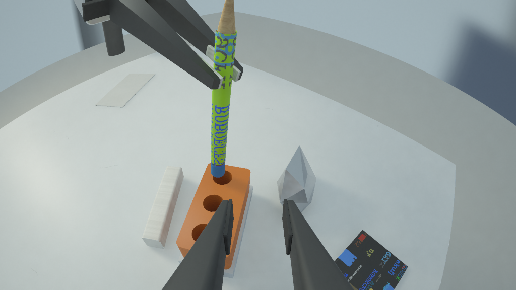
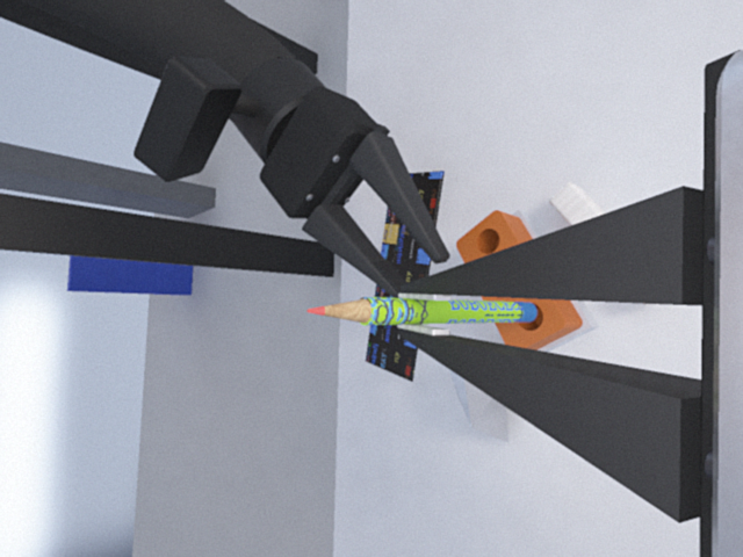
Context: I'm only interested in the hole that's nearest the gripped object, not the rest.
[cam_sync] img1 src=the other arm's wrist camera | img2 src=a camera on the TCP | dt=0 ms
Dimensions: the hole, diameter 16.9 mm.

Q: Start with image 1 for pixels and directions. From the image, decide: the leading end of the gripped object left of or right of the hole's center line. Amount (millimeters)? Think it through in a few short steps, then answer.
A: Leading end at (217, 172), hole at (222, 177)
Gap along the axis ≈ 6.0 mm
Pushed straight in, it lands at (218, 177)
Its miss has a component of 4.4 px left
Scale that way ≈ 1.15 px/mm
Offset = 4.4 / 1.15 = 3.8 mm
=> 3.8 mm left
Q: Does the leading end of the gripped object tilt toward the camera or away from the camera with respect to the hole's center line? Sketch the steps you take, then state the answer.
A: If it were straight, the gripped object would be seen about 42° from end-on
It's seen about 38° from end-on
Its tail end leans 42 - 38 = 4° toward the camera, so its leading end points away from the camera
=> Away
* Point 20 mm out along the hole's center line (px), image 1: (221, 161)
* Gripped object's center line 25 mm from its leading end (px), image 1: (218, 152)
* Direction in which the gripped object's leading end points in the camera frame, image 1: [-0.14, 0.71, 0.69]
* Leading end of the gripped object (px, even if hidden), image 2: (528, 312)
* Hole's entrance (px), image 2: (529, 316)
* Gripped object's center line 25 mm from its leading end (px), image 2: (503, 311)
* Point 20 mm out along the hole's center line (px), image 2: (512, 316)
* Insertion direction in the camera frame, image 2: [0.74, 0.07, 0.67]
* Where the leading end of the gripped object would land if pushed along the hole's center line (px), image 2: (533, 312)
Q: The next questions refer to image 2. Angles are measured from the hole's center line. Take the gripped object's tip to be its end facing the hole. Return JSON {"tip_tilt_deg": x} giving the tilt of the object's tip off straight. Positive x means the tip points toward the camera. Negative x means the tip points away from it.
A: {"tip_tilt_deg": 5}
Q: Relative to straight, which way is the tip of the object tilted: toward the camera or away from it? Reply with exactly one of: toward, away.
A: toward
